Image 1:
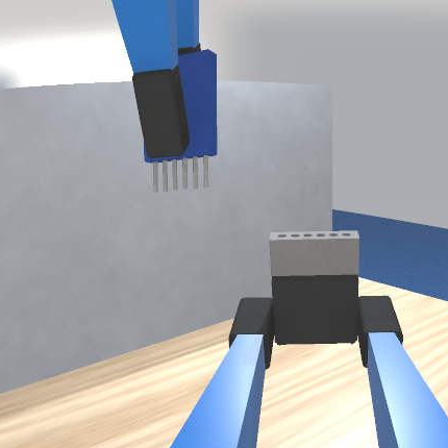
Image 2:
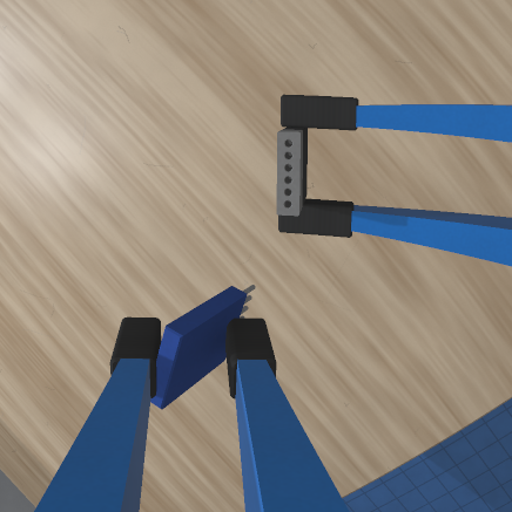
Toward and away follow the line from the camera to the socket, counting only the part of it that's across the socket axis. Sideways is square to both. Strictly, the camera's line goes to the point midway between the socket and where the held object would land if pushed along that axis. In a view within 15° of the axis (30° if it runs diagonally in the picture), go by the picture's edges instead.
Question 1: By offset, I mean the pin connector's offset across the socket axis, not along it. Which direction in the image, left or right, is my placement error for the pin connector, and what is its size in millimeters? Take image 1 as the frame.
Left, 27 mm
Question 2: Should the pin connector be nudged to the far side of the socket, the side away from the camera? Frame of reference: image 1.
No
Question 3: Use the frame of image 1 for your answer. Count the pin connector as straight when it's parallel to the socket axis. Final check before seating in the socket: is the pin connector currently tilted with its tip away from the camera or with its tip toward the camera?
It is tilted with its tip 18° toward the camera.
